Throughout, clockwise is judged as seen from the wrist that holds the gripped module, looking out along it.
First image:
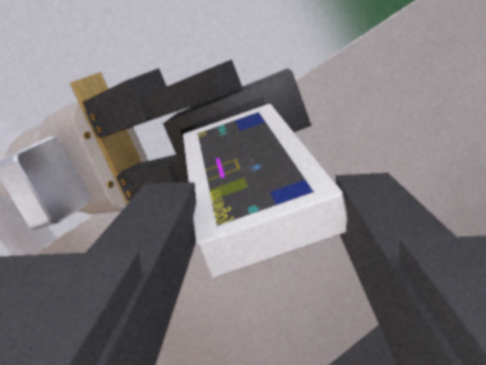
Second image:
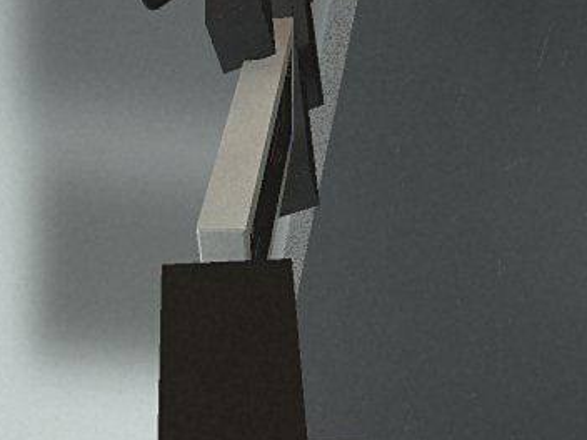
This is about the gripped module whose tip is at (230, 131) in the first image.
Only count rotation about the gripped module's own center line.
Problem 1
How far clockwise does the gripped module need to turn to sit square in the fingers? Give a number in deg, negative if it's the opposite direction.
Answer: 14

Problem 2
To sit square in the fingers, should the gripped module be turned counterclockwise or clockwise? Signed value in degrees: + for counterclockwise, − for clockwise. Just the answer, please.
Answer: -14
